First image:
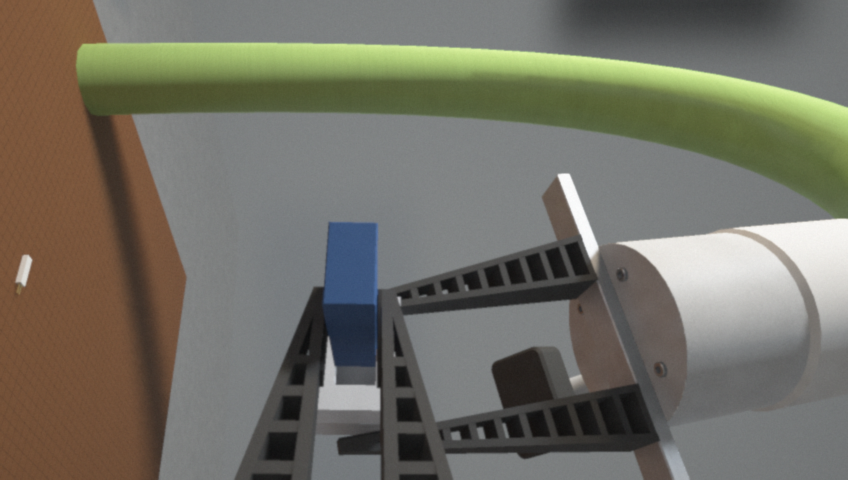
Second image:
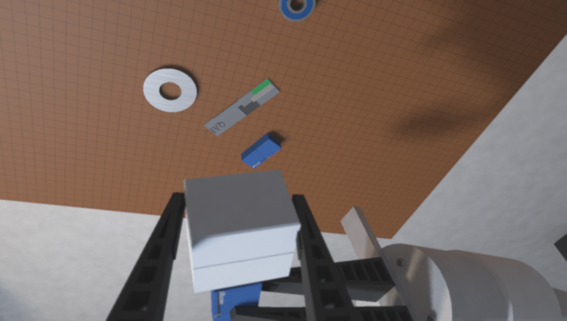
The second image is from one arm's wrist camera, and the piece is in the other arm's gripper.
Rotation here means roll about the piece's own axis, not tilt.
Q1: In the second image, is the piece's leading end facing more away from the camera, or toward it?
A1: toward
